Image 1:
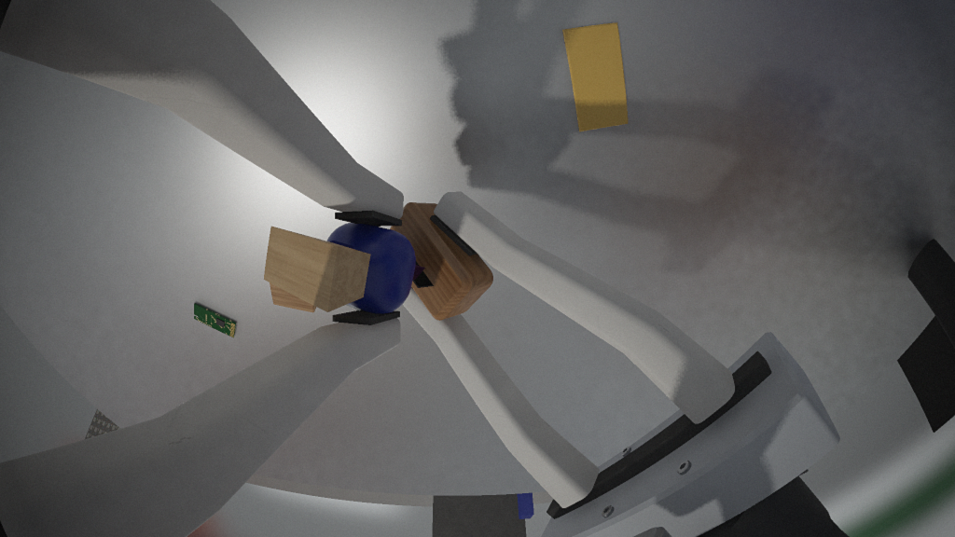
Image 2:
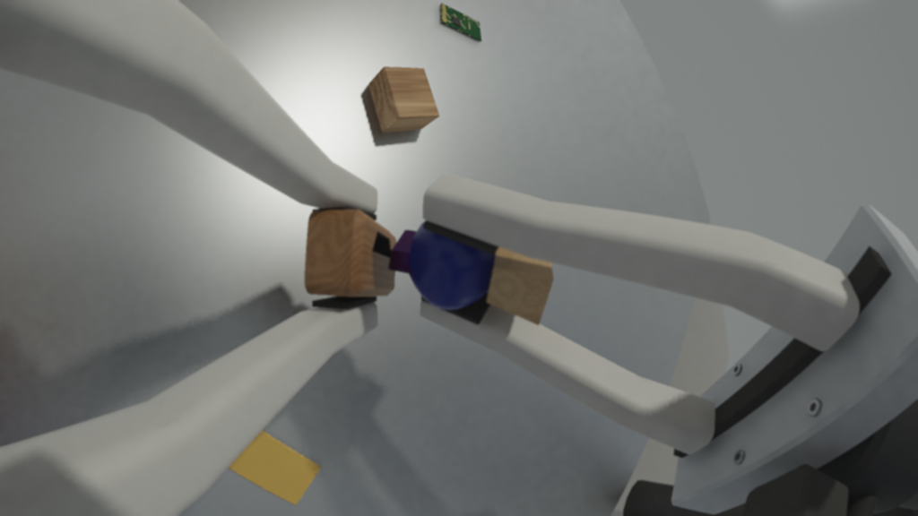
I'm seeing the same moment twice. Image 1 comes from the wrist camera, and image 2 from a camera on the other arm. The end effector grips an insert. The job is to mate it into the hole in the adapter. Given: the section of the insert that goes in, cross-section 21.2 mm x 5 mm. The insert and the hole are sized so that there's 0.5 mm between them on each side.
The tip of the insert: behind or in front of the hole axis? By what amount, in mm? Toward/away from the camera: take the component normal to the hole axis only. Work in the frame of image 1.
0.1 mm in front

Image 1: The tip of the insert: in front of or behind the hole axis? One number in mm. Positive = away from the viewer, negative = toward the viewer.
-0.1

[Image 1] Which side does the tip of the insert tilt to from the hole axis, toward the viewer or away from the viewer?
away

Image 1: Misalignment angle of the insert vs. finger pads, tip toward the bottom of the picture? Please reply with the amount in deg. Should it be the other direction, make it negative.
0

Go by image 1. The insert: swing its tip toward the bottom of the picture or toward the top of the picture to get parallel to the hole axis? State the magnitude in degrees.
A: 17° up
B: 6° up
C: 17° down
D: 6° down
B

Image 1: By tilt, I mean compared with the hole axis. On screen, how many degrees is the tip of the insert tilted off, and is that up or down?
6°, down

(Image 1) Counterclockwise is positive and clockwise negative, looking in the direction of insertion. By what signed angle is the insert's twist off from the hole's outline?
+35°
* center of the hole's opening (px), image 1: x=411, y=266
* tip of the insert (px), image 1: x=402, y=267
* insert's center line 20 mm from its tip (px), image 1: x=362, y=266
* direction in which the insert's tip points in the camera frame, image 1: [0.46, 0.01, 0.89]
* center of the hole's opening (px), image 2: x=383, y=245
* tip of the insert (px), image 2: x=398, y=245
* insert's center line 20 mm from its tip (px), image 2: x=460, y=257
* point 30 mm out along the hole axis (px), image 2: x=478, y=246
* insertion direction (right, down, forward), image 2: [-1.00, -0.01, 0.06]
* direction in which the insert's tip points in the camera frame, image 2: [-0.98, -0.18, 0.07]
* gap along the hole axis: 4.9 mm
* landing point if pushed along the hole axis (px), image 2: x=383, y=245
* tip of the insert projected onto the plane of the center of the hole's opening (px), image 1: x=411, y=266
